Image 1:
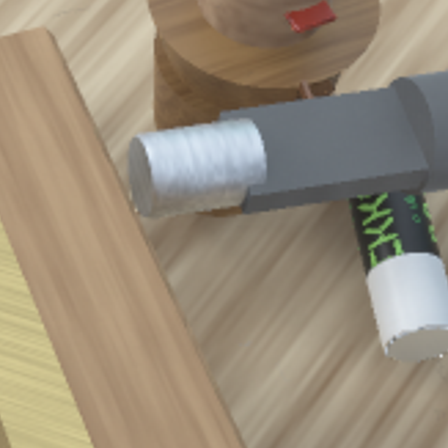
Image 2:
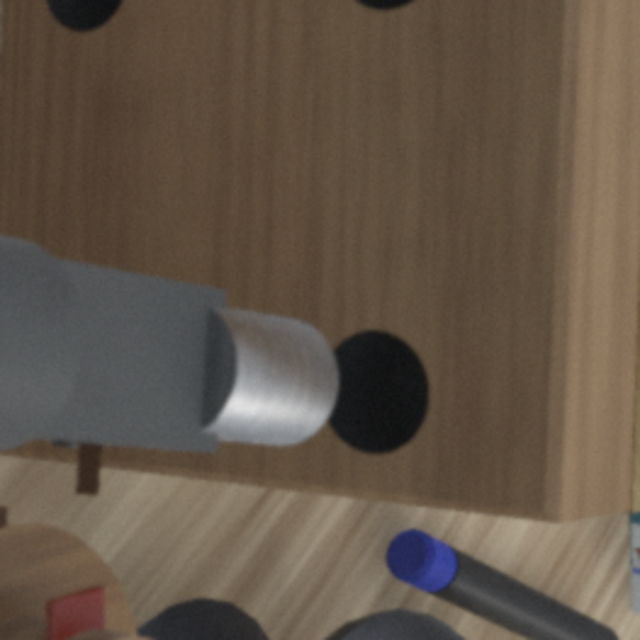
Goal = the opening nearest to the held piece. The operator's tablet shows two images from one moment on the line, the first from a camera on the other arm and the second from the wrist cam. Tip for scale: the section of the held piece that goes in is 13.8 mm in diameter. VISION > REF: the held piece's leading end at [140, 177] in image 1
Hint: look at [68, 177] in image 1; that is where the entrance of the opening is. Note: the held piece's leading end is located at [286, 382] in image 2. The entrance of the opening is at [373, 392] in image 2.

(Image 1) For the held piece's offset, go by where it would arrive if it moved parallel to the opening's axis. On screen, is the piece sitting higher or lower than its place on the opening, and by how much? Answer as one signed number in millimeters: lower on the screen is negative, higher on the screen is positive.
-3.0 mm

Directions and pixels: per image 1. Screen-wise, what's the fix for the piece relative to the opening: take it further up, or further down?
Take it further up on the screen.

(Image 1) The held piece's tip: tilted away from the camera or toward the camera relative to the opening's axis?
away

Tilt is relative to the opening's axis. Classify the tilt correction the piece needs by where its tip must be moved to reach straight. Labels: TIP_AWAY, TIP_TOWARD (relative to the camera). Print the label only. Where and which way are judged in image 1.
TIP_TOWARD
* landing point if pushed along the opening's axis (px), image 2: [346, 379]
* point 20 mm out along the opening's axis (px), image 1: [186, 145]
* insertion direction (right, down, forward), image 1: [-0.96, 0.27, -0.12]

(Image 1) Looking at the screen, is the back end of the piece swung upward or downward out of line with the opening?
downward
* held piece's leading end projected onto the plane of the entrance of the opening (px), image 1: [69, 196]
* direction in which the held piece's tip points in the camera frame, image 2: [0.68, 0.11, 0.73]
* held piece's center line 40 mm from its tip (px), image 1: [375, 141]
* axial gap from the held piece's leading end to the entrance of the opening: 12.1 mm

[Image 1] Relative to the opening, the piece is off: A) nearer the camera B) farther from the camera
B

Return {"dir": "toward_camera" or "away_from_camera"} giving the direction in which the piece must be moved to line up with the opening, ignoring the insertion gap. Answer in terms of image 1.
{"dir": "toward_camera"}
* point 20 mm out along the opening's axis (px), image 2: [273, 398]

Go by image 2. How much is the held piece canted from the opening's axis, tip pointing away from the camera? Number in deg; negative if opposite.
-1
